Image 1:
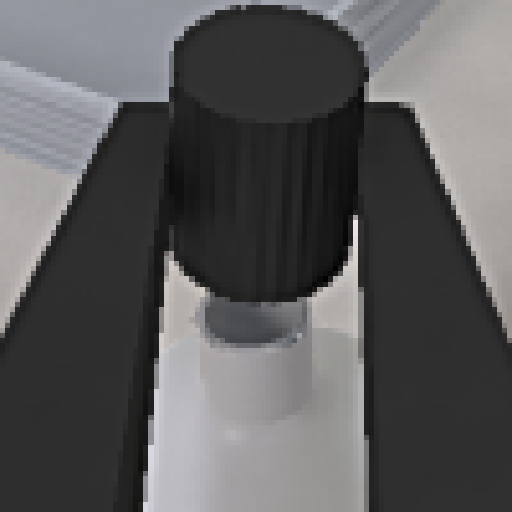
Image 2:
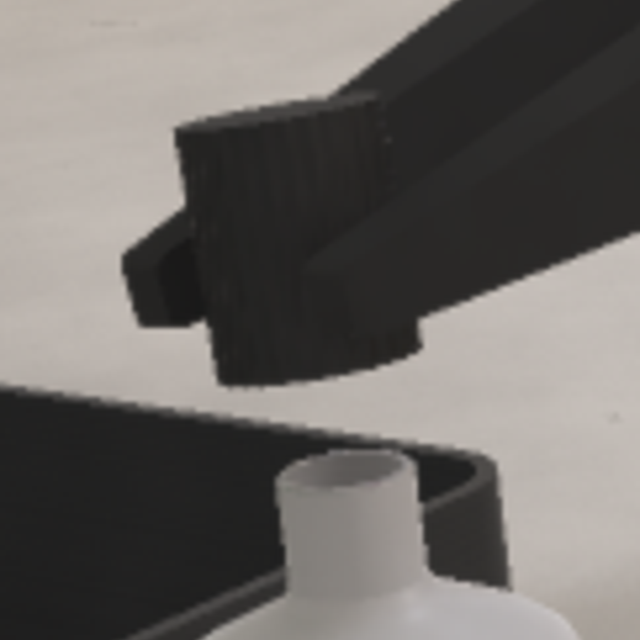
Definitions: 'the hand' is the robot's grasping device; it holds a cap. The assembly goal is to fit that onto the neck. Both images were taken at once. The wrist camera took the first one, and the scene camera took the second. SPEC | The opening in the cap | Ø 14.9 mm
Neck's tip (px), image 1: [252, 312]
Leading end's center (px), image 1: [259, 240]
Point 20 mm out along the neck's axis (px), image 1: [239, 173]
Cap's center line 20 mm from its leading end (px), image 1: [267, 98]
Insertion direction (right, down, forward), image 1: [0.05, 0.87, 0.49]
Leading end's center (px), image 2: [320, 364]
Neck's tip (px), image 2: [344, 470]
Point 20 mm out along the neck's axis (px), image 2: [319, 270]
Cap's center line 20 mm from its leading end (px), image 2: [285, 160]
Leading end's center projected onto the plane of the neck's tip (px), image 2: [333, 468]
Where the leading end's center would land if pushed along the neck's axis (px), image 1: [266, 312]
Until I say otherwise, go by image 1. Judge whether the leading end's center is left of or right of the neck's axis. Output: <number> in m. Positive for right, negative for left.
0.002
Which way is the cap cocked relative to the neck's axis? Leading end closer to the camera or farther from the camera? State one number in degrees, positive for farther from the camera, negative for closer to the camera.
3
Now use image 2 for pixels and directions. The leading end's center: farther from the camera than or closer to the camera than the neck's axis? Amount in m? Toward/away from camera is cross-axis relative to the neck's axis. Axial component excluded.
Farther, 0.001 m
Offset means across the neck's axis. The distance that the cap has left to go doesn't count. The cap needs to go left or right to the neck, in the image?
Right
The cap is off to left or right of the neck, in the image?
Left
